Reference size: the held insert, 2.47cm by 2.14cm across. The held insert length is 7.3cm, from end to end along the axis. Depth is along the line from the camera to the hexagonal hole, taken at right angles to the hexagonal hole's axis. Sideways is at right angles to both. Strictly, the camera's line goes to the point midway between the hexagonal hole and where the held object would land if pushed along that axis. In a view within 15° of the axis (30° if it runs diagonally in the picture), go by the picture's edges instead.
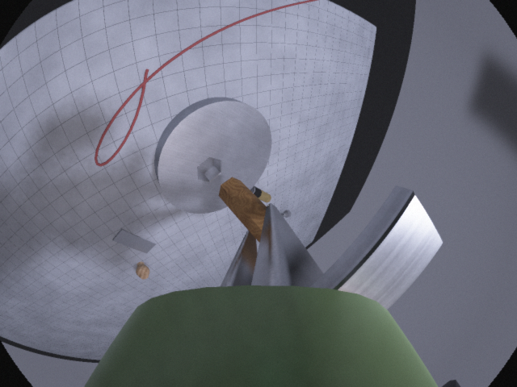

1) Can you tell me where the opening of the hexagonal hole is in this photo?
(209, 170)
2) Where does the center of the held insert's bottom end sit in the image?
(228, 187)
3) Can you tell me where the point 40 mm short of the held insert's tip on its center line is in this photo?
(256, 216)
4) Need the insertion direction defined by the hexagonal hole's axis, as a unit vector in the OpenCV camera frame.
[-0.60, -0.58, 0.55]
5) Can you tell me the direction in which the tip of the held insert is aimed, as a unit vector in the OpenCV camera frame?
[-0.64, -0.61, 0.46]
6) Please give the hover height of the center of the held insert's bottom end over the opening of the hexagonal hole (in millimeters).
28.3 mm
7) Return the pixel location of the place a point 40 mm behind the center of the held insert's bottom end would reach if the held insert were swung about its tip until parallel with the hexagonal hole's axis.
(254, 215)
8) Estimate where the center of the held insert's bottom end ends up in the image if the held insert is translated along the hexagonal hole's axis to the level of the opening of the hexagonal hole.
(215, 171)
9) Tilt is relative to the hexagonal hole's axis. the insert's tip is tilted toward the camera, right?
yes
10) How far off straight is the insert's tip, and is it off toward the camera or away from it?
6°, toward the camera
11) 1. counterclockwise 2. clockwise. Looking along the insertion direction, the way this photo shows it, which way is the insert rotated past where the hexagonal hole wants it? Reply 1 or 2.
2
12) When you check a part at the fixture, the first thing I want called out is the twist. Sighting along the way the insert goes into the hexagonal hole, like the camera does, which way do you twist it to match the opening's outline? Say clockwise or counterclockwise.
counterclockwise
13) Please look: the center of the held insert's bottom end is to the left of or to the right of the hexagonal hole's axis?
right
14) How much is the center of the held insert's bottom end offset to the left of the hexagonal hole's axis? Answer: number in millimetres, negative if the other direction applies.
-3.2
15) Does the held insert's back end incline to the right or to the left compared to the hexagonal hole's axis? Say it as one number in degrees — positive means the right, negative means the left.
1
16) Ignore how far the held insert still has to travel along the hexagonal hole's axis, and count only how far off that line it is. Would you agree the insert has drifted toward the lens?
No
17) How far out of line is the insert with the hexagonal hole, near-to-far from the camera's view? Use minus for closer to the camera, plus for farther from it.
+6.3 mm
